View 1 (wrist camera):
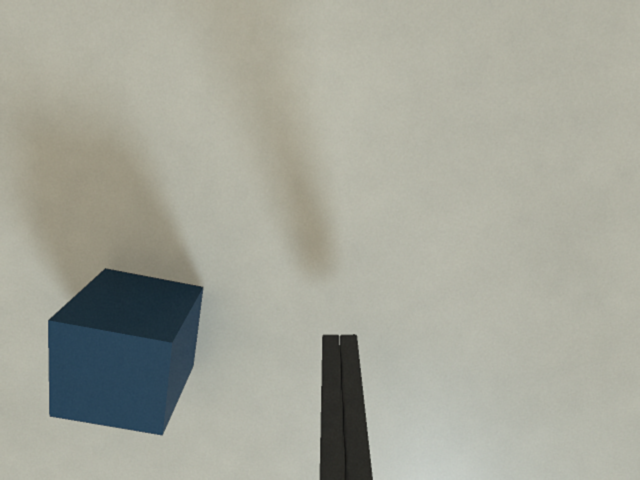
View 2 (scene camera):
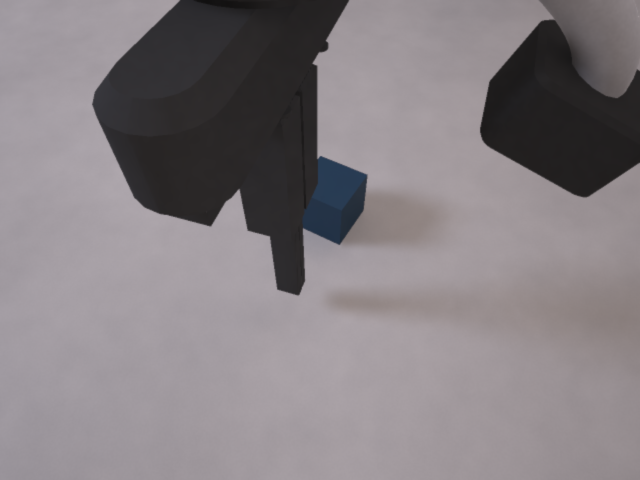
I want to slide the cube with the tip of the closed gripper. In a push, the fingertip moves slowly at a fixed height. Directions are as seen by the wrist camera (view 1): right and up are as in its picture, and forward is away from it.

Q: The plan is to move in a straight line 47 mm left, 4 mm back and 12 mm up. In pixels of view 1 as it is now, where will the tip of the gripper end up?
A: (171, 309)

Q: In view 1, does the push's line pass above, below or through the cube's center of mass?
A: Above it

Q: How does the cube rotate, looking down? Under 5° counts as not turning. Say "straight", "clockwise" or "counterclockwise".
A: counterclockwise
